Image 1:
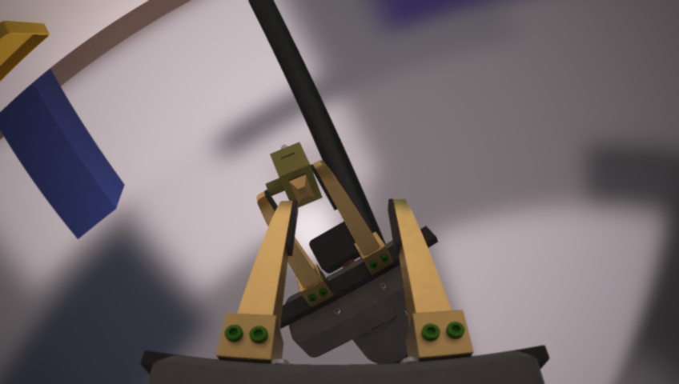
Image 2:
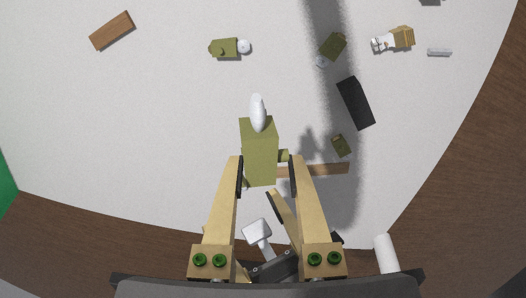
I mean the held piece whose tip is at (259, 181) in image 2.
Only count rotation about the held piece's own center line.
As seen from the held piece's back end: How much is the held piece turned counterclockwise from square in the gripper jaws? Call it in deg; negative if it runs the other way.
8
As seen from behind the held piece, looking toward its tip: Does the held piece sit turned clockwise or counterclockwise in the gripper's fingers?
counterclockwise
